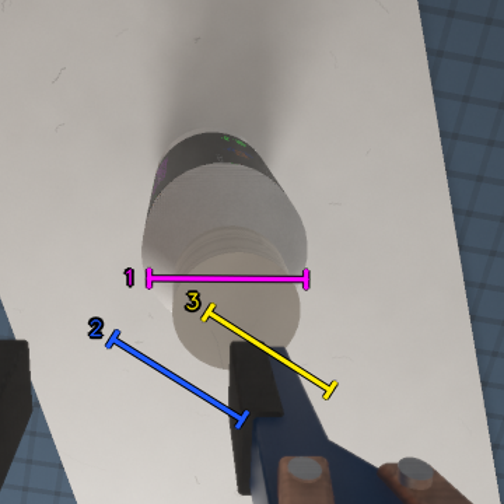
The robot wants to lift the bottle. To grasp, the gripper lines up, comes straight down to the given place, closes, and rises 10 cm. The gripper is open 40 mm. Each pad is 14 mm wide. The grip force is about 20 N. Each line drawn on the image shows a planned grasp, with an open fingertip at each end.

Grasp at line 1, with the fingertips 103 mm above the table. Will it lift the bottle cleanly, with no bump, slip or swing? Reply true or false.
true
